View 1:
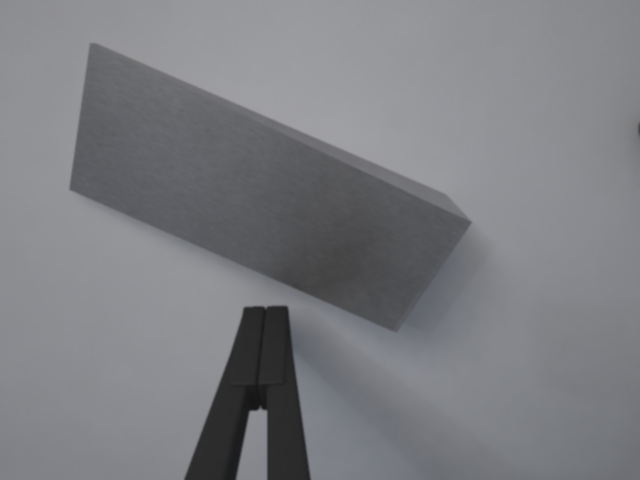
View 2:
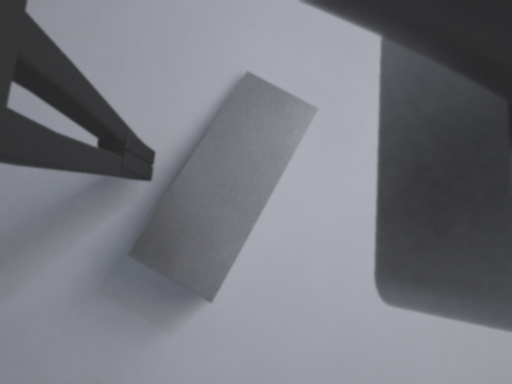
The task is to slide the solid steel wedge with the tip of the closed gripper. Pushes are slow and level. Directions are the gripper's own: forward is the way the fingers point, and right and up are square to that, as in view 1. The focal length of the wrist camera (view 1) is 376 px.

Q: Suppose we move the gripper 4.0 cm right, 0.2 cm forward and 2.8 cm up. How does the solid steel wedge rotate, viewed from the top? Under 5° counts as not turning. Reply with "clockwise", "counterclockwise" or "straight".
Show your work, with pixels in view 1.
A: The push goes from [267, 318] to [375, 254].
In view 1, it goes mostly right.
The center of mass is at [306, 215].
The push's line passes below the center of mass.
Pushing right, below the center of mass, turns it counterclockwise.
Answer: counterclockwise

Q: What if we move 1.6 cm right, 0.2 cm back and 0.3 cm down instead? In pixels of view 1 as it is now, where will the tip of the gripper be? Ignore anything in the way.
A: [309, 327]
